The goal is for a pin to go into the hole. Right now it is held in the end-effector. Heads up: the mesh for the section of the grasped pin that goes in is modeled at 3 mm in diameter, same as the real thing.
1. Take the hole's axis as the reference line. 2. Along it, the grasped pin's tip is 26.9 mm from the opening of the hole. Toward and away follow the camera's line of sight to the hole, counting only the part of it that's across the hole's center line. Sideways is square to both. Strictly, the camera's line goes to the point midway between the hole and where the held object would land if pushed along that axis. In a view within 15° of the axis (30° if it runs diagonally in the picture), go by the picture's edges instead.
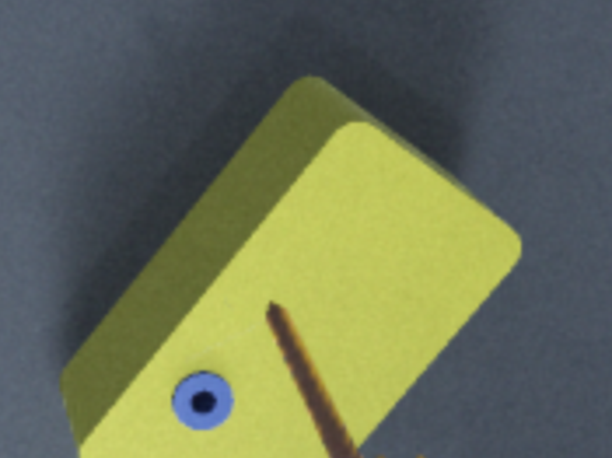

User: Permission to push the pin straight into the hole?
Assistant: Not yet. Tilt the pin's rear end 3 degrees right and 2 degrees closer to the camera, pivoting on its tip. Shift the pin 14 mm left and 20 mm farther from the camera. Then slide it straight in.
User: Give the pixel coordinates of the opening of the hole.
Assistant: (203, 402)
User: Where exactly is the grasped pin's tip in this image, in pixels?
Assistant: (270, 302)
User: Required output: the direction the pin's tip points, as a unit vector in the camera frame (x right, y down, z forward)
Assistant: [0.00, -0.35, 0.94]
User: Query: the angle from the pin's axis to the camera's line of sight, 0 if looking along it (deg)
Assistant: 26 degrees
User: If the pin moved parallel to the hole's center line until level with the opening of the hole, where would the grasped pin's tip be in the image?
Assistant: (228, 236)
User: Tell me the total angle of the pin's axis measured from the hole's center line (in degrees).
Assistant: 4 degrees
